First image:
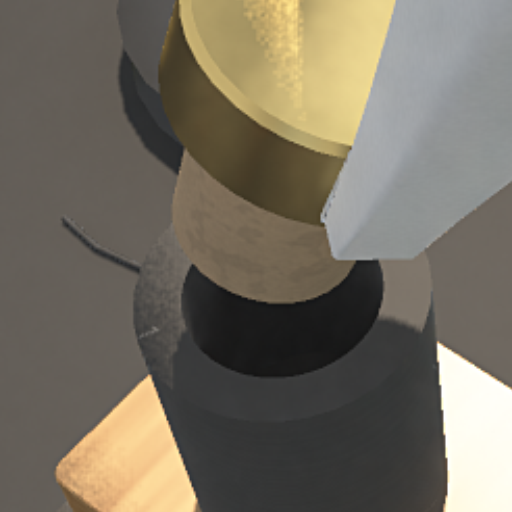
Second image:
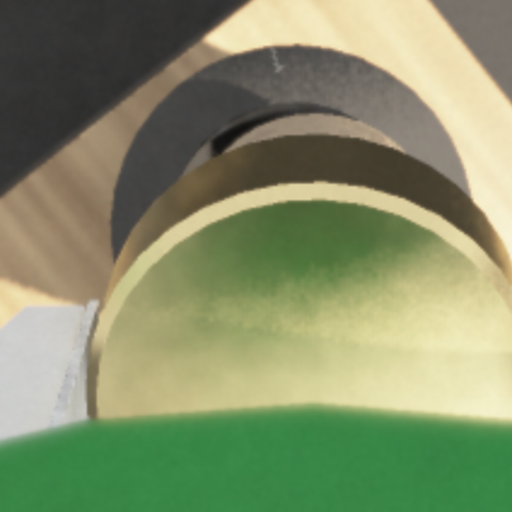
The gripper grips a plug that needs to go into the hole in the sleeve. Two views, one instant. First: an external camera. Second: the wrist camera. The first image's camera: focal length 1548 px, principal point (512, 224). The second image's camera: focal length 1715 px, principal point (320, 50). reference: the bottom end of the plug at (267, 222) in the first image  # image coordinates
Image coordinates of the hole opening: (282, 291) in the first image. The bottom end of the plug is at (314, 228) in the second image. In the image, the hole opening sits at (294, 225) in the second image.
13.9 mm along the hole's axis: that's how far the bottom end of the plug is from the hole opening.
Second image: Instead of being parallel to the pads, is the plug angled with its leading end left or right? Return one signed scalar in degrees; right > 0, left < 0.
0
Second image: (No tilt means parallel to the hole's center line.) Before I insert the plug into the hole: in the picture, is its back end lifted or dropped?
Dropped
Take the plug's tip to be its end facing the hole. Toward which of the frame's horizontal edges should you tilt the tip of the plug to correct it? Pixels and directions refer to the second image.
Toward the bottom edge
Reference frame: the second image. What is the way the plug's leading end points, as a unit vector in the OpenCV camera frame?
[0.00, -0.27, 0.96]
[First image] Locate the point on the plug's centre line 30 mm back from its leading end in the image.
(330, 69)
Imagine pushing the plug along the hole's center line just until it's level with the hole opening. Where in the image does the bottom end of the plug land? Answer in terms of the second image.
(304, 226)
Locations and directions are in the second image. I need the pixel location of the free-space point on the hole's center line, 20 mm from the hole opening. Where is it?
(308, 228)
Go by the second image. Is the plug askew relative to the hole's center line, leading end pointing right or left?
Right
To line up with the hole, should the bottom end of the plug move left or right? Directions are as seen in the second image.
Left
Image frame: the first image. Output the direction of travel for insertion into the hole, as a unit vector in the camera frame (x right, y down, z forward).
[0.01, 0.60, 0.80]
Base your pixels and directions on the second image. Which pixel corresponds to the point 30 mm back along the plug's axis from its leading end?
(314, 359)
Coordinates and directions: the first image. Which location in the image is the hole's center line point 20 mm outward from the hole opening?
(262, 199)
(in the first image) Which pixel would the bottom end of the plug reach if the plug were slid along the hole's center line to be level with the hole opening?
(281, 284)
